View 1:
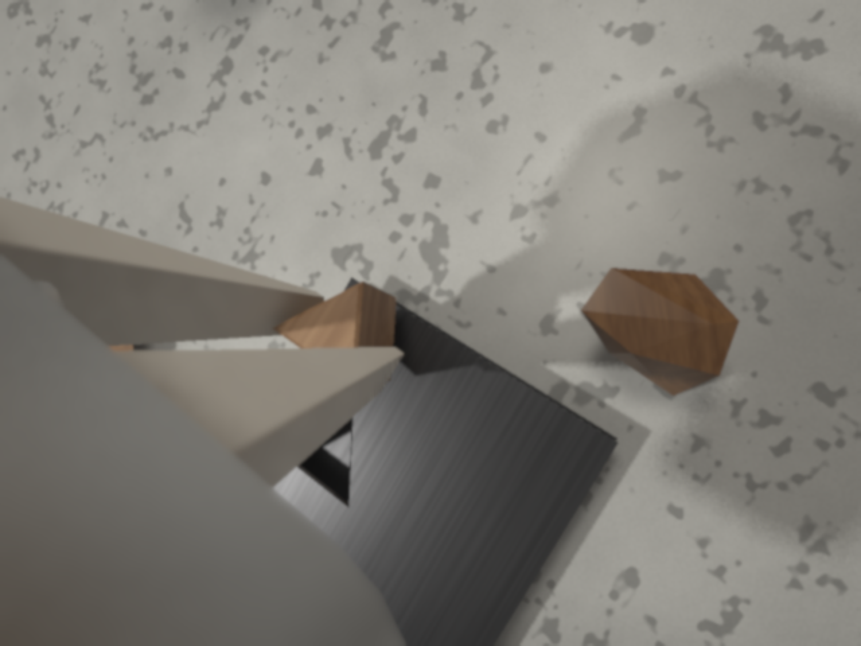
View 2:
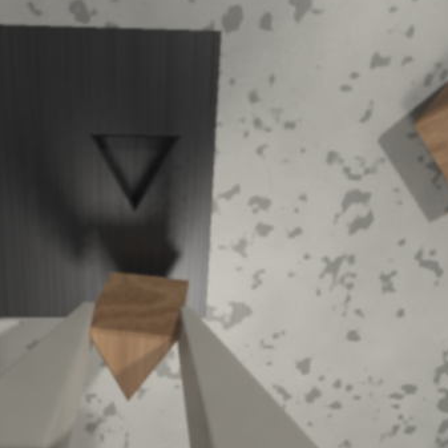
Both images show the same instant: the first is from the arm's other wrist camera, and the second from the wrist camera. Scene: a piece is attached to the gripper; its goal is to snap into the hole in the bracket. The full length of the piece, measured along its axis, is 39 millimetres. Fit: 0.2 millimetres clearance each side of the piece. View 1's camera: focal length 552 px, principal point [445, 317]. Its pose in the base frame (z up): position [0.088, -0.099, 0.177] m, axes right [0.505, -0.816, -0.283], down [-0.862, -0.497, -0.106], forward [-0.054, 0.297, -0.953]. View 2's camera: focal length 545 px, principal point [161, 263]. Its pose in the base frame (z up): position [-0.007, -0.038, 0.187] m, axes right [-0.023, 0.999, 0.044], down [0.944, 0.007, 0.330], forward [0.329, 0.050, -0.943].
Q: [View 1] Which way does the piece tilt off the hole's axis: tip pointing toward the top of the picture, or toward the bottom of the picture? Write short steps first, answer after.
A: Tip at [370, 337]
30 mm back along its center line: [339, 333]
If it were straight, that would be at [322, 329]
The difference has a component of 5.9 px toward the bottom of the picture
At about 3.9 px/mm, that's 5.9 / 3.9 = 1.5 mm
Its tail end leans asin(1.5 / 30) = 3° that way, so its tip points toward the top of the picture
Answer: up
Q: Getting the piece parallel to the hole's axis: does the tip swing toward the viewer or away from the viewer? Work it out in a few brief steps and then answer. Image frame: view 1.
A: If it were straight, the piece would be seen about 25° from end-on
It's seen about 15° from end-on
Its tail end leans 25 - 15 = 10° toward the viewer, so its tip points away from the viewer
Answer: toward
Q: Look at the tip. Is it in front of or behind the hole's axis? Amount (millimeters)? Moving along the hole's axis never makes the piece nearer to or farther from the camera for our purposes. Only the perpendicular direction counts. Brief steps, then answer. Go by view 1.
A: Tip at [370, 337], hole at [327, 459]
Gap along the axis ≈ 8.2 mm
Pushed straight in, it lands at [381, 339]
Its miss has a component of 60.5 px toward the viewer
Scale that way ≈ 2.83 px/mm
Offset = 60.5 / 2.83 = 21.4 mm
Answer: in front, 21.4 mm
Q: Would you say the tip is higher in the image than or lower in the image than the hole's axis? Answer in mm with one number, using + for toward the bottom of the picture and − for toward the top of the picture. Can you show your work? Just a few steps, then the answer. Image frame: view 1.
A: Tip at [370, 337], hole at [327, 459]
Gap along the axis ≈ 8.2 mm
Pushed straight in, it lands at [381, 339]
Its miss has a component of 115.6 px toward the top of the picture
Scale that way ≈ 3.13 px/mm
Offset = 115.6 / 3.13 = 36.9 mm
Answer: -36.9
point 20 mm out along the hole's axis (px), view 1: [294, 469]
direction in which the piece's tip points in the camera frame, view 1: [0.13, 0.07, 0.99]
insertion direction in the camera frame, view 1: [0.28, 0.11, 0.95]
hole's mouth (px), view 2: [135, 161]
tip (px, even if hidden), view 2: [149, 295]
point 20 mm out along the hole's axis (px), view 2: [135, 172]
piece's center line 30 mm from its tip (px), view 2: [134, 341]
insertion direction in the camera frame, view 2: [-0.04, -0.33, 0.94]
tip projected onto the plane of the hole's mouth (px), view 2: [148, 286]
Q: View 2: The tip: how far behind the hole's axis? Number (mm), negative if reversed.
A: 42.6
